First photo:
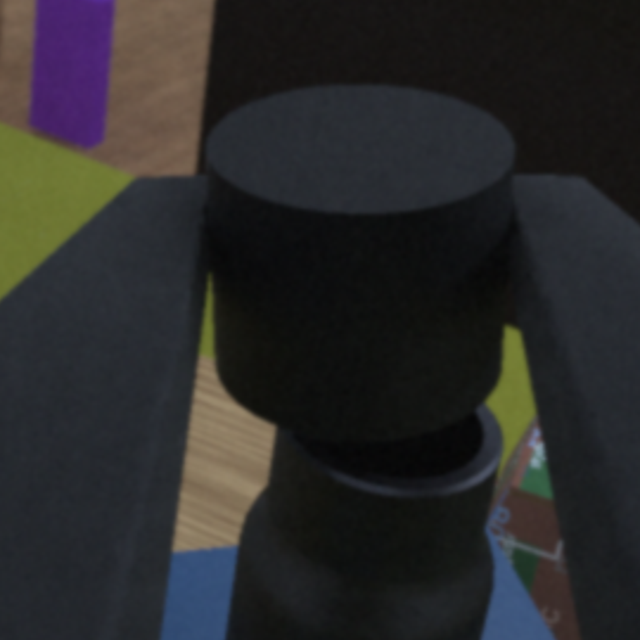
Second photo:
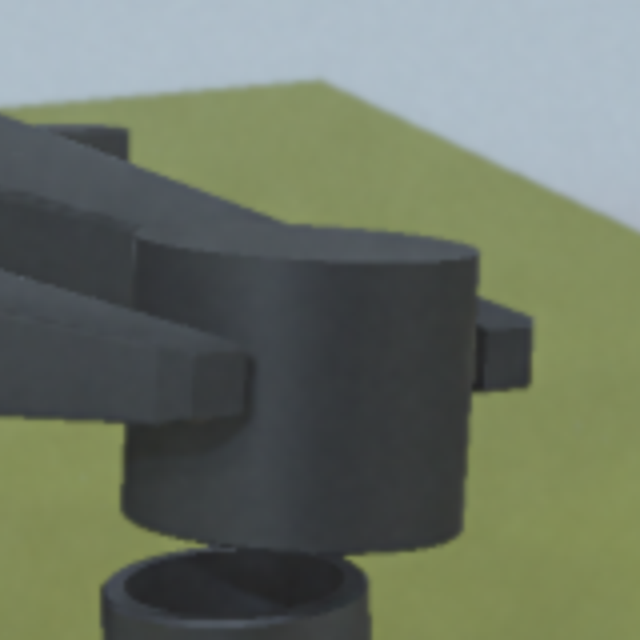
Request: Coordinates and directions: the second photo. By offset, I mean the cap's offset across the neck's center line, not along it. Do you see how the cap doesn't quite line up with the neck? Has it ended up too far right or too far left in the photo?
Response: It's ended up too far right.
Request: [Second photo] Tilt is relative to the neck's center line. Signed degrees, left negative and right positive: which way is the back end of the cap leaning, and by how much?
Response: +6°
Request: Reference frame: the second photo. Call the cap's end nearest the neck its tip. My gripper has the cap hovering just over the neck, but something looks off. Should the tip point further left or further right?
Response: Further right.
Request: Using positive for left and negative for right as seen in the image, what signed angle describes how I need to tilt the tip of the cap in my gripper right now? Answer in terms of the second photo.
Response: -6°
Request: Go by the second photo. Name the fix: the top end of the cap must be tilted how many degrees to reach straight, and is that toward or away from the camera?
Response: 5 degrees toward the camera
